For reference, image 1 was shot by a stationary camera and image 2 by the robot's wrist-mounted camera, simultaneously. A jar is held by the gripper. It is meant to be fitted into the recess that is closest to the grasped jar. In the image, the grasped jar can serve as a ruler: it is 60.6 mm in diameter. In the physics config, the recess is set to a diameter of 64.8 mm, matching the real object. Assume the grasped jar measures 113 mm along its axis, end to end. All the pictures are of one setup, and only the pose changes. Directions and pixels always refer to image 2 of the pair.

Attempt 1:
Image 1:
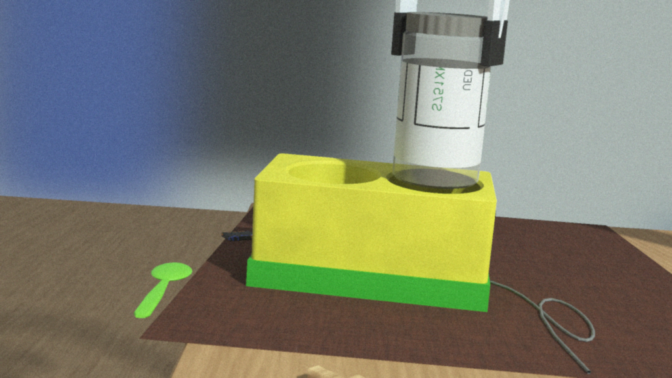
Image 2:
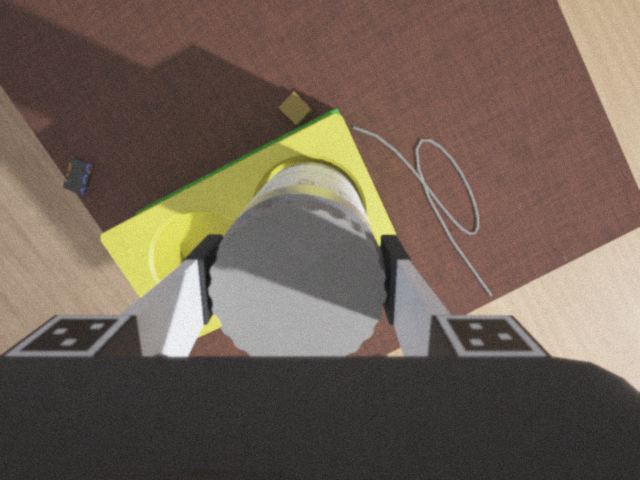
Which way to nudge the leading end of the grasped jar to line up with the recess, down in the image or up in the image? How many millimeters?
0 mm
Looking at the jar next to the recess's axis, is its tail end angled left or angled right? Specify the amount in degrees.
0.0 degrees
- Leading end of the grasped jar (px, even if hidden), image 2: (309, 214)

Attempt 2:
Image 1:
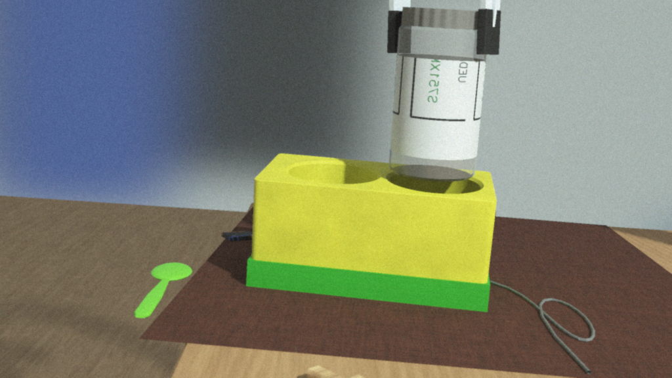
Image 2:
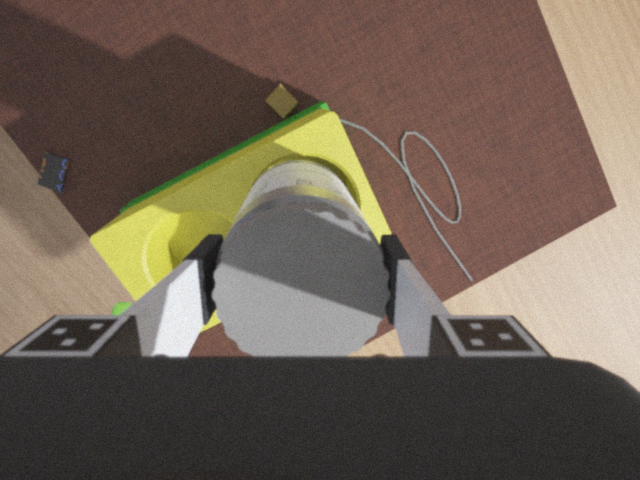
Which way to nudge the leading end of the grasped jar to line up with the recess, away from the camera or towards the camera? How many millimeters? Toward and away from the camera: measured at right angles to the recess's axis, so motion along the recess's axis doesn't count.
1 mm away
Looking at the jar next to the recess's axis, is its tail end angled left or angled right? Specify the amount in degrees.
1.1 degrees left
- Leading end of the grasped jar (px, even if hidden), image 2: (299, 211)

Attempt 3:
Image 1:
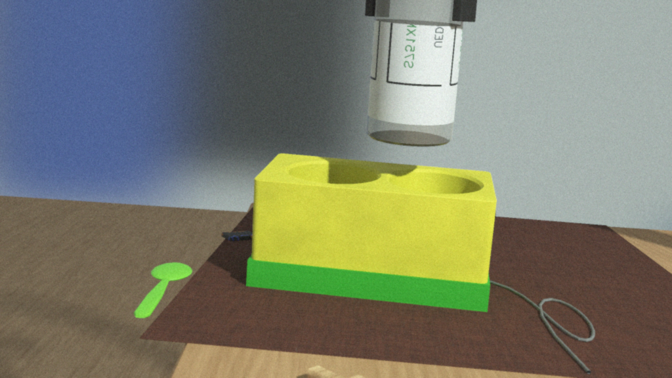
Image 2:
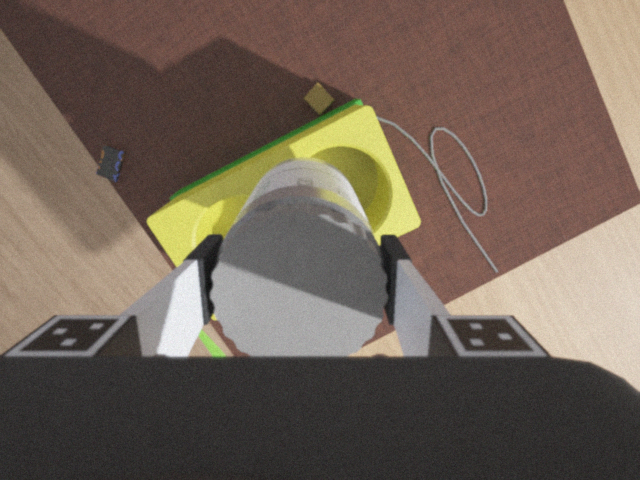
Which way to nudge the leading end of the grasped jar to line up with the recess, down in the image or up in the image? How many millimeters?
1 mm up
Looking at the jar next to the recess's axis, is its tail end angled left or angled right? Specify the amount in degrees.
0.0 degrees
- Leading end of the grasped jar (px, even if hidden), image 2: (304, 208)
